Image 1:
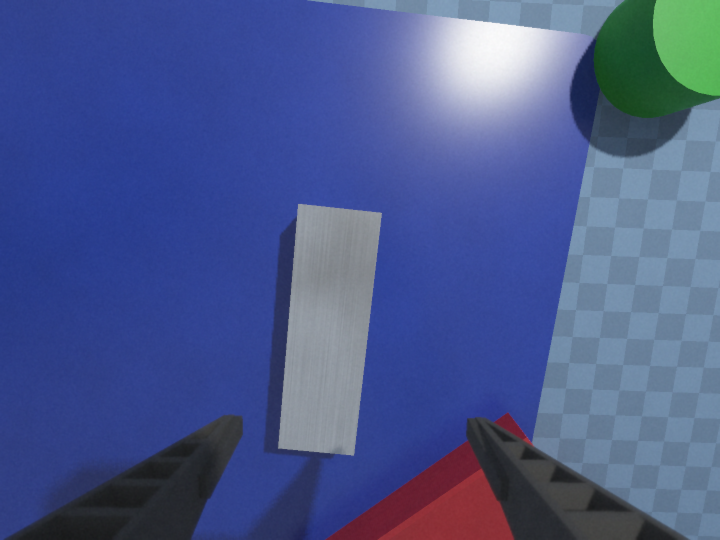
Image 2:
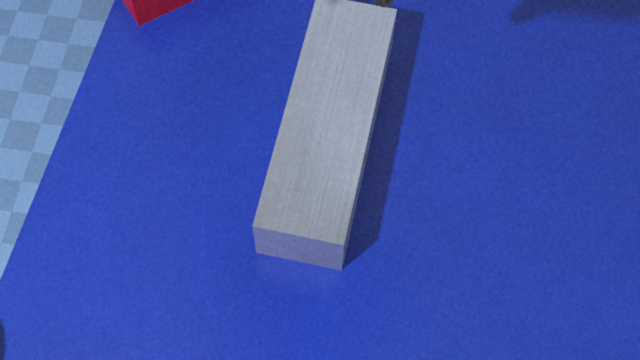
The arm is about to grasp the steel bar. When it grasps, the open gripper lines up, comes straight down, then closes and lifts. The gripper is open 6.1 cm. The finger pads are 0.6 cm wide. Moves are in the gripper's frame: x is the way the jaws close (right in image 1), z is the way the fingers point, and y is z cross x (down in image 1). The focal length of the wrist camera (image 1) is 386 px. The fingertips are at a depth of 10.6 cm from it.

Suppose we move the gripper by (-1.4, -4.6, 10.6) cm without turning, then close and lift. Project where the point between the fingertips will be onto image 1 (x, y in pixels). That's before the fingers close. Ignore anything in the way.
(330, 234)

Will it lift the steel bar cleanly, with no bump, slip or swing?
No.

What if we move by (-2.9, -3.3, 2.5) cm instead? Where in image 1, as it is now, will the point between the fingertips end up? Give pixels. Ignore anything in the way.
(268, 287)

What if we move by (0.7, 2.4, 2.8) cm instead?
(373, 444)
